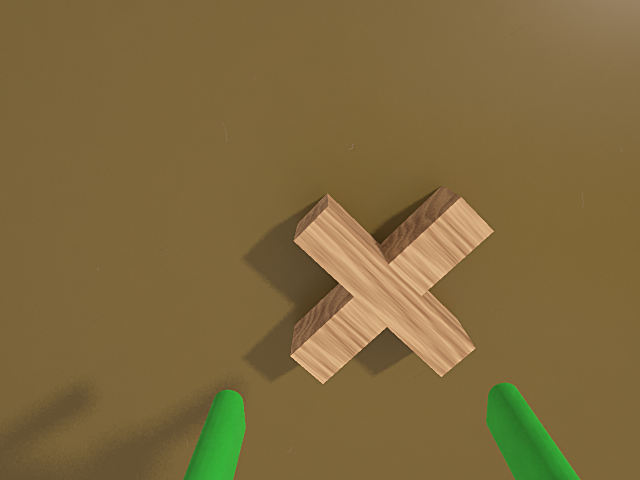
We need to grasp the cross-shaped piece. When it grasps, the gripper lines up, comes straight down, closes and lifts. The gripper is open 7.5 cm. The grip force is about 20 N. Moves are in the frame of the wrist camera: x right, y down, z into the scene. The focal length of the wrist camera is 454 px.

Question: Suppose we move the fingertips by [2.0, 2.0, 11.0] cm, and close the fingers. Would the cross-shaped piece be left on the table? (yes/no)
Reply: yes

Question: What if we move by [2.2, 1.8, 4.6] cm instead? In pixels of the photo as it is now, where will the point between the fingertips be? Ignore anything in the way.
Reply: [408, 411]

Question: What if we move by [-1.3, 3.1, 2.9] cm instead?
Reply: [321, 463]

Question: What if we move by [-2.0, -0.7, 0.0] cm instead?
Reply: [299, 387]

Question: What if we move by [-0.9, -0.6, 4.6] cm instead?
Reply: [331, 354]

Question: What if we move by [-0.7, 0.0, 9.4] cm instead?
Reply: [334, 342]

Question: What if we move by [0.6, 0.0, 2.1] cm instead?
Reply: [376, 388]
